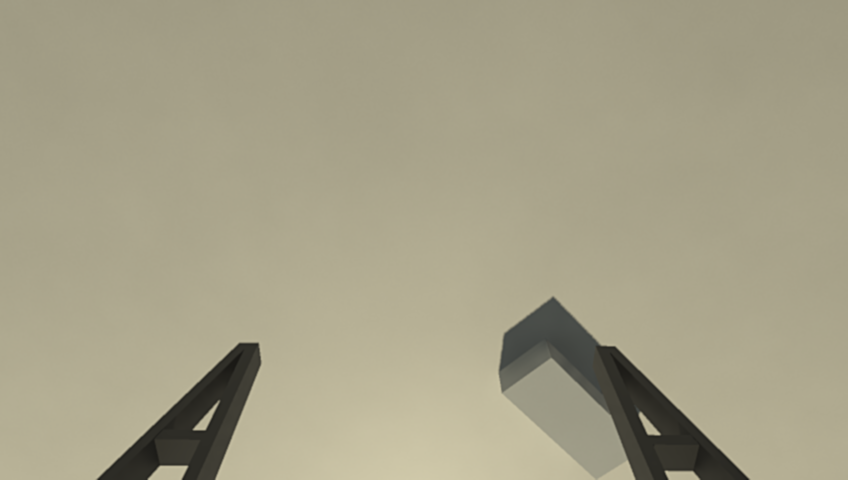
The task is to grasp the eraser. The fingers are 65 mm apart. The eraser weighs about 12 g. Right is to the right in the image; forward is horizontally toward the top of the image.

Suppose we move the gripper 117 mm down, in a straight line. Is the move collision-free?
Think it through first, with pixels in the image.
Path of the gripper's tip: [426, 354] to [428, 167]
Height above the table: 90 mm to -27 mm
After 90 mm, a finger hits the table at [540, 186].
Answer: No

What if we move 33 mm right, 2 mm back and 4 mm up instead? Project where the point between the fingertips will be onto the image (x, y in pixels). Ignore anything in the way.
[598, 374]

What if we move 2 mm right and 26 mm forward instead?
[440, 231]

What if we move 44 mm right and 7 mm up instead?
[666, 379]

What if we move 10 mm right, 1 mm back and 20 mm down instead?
[473, 304]

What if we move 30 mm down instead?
[427, 280]

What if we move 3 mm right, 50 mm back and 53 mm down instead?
[436, 391]

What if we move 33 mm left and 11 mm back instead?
[262, 400]

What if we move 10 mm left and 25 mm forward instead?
[372, 238]
